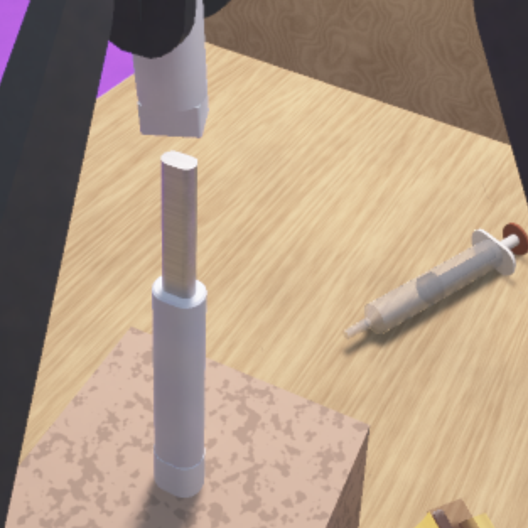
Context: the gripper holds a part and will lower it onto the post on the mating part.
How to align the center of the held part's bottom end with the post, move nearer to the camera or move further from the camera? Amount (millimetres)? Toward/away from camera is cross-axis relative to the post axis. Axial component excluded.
2.3 mm further
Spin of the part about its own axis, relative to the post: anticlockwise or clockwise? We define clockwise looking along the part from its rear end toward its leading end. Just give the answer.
anticlockwise
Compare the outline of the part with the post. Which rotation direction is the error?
Counterclockwise
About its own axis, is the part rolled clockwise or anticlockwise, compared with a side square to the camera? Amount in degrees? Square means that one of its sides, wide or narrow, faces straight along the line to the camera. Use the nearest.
15 degrees clockwise
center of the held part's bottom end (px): (175, 122)
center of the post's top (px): (179, 160)
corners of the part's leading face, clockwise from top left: (150, 106), (209, 109), (201, 139), (139, 135)
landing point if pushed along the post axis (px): (175, 166)
